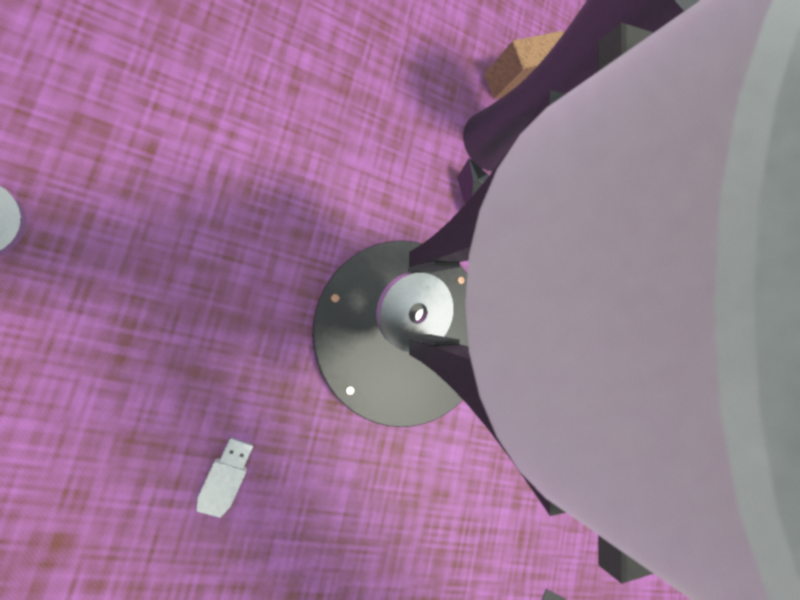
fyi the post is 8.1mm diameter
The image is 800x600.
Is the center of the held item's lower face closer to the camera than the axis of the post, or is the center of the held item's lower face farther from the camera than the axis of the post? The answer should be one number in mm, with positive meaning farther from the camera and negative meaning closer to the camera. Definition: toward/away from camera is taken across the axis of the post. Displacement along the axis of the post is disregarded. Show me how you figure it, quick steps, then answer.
Leading end at (413, 311), post at (422, 316)
Gap along the axis ≈ 31.0 mm
Pushed straight on, it lands at (392, 314)
Its miss has a component of 29.6 px closer to the camera
Scale that way ≈ 1.71 px/mm
Offset = 29.6 / 1.71 = 17.3 mm
Answer: -17.3
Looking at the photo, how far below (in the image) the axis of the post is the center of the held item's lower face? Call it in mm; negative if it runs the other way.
-3.4
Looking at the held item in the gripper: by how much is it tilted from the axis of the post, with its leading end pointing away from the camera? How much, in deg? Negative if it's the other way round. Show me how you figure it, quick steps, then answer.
Leading end at (413, 311)
10 mm back along its center line: (423, 315)
If it were straight, that would be at (421, 310)
The difference has a component of 1.4 px farther from the camera
At about 2.09 px/mm, that's 1.4 / 2.09 = 0.7 mm
Its back end leans asin(0.7 / 10) = 4° that way, so its leading end points closer to the camera
Answer: -4
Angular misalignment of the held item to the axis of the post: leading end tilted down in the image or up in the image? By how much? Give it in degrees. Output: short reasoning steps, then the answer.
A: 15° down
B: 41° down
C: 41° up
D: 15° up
Leading end at (413, 311)
10 mm back along its center line: (423, 315)
If it were straight, that would be at (421, 310)
The difference has a component of 5.8 px down in the image
At about 2.27 px/mm, that's 5.8 / 2.27 = 2.6 mm
Its back end leans asin(2.6 / 10) = 15° that way, so its leading end points up in the image
Answer: D
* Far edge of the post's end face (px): (429, 316)
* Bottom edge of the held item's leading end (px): (413, 349)
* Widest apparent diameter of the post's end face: 15 px
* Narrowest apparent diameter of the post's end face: 13 px
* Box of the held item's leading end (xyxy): [376, 271, 447, 349]
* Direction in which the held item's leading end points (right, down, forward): [-0.41, -0.18, 0.89]
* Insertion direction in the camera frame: [-0.33, 0.07, 0.94]
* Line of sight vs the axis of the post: 23°
